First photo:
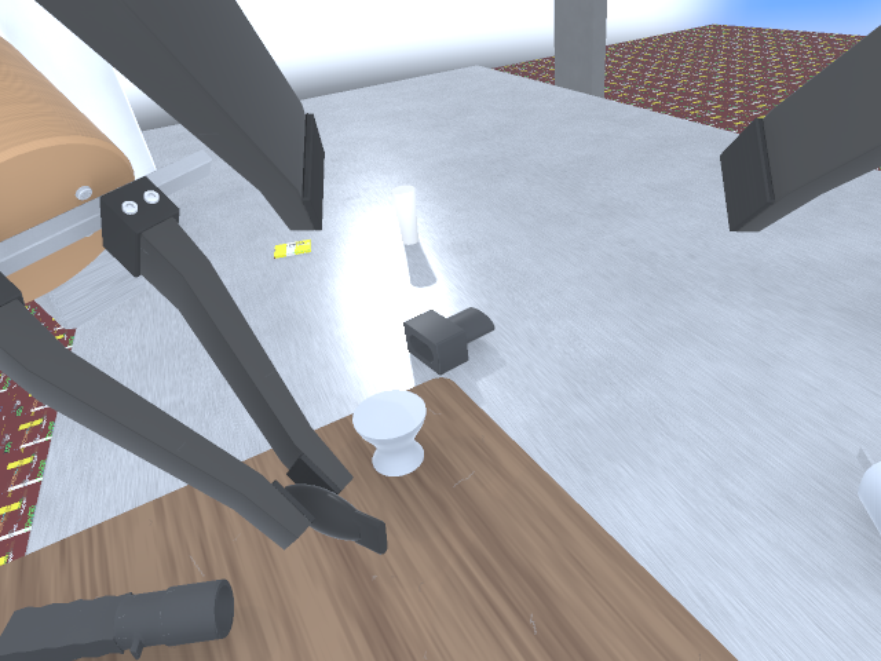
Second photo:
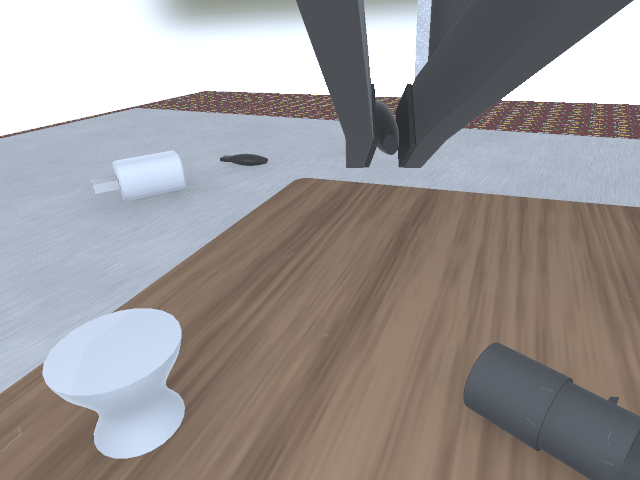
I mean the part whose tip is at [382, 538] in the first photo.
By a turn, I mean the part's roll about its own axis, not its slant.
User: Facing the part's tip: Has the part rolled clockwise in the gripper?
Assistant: yes
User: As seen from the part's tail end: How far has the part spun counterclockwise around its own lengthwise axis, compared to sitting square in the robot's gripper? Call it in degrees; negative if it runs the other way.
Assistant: 19
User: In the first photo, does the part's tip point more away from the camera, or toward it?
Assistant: toward
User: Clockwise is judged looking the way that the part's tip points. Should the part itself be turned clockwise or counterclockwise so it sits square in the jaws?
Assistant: clockwise
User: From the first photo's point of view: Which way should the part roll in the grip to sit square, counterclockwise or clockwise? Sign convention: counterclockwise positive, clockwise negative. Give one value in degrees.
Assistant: 19
